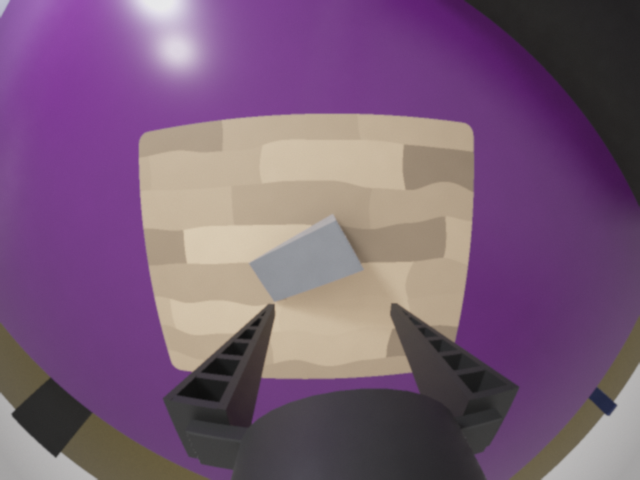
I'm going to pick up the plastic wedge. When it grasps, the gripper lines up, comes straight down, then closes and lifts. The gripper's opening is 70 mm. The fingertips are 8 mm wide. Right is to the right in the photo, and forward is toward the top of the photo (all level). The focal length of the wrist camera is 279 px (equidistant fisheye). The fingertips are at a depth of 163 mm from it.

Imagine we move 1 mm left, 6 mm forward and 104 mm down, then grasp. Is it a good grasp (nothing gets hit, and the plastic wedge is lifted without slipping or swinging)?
No

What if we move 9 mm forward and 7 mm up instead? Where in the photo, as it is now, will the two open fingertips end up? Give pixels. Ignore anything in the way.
(272, 301) and (394, 301)

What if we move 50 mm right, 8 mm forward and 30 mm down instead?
(353, 279) and (445, 277)
